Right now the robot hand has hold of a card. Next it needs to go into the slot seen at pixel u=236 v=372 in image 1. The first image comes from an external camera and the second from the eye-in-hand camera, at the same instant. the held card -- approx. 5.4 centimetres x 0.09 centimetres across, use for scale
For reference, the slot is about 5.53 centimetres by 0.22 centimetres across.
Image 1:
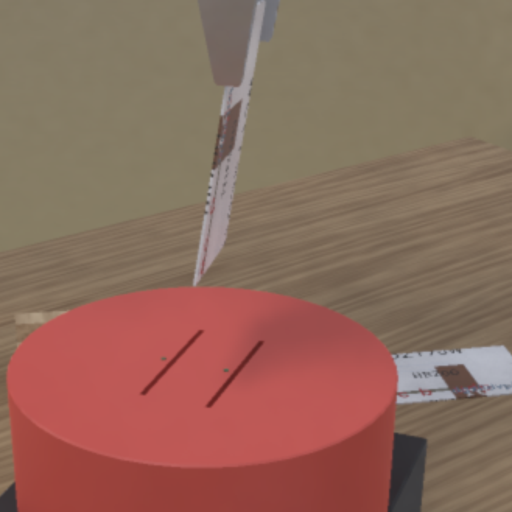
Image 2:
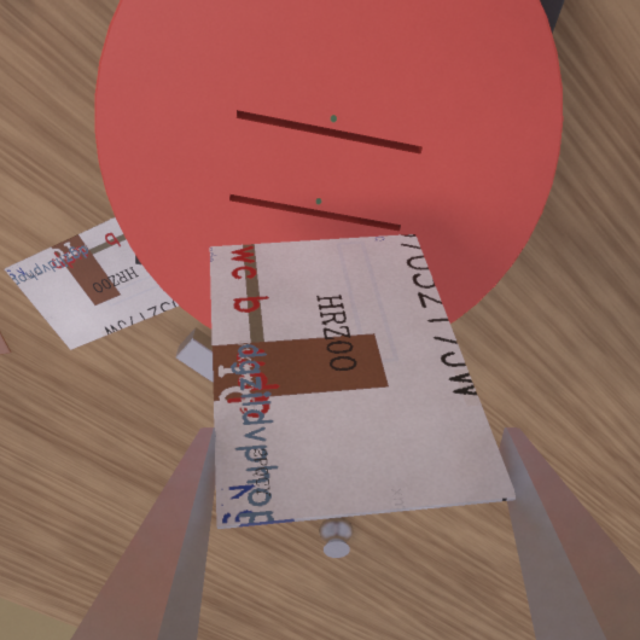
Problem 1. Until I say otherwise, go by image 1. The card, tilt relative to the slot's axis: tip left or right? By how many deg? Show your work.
Tip at (209, 263)
50 mm back along its center line: (233, 118)
If it were straight, that would be at (210, 120)
The difference has a component of 23.7 px right
At about 3.09 px/mm, that's 23.7 / 3.09 = 7.7 mm
Its rear end leans asin(7.7 / 50) = 9° that way, so its tip points left
Answer: 9° left

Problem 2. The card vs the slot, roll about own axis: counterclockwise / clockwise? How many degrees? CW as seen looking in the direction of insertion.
10° counterclockwise

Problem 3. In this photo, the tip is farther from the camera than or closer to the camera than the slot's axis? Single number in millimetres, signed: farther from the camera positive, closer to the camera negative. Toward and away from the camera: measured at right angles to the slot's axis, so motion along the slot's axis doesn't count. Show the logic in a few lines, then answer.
Image 1: tip at (209, 263), slot at (236, 372)
Image 2: tip at (313, 241), slot at (316, 213)
Let g be the gap along the axis, d the offset away from image 1's camera, and s the offset to the right in image 1
s ≈ -9.4 mm
In image 1 it looks 37.0 mm out along the axis: 0.89 g + 0.46 d + 0.01 s = 37.0
In image 2 it looks -0.6 mm across the axis (right is positive): 0.98 d + 0.19 s = -0.6
Solving: g = 41.1 mm, d = 1.2 mm
Answer: +1.2

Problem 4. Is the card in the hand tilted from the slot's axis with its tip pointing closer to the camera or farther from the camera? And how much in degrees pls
5° closer
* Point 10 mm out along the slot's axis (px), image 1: (236, 347)
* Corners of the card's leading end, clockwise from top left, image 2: (215, 246), (410, 234), (409, 237), (215, 249)
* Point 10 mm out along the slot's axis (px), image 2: (316, 226)
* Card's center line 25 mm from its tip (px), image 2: (326, 300)
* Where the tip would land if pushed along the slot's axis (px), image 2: (314, 182)
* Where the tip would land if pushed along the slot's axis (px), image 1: (209, 370)

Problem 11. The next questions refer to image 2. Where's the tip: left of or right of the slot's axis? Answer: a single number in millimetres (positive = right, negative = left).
-0.7

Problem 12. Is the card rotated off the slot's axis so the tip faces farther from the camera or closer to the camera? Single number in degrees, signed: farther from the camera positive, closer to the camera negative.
-8

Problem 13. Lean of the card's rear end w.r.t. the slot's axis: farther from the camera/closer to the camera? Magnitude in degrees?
8° farther
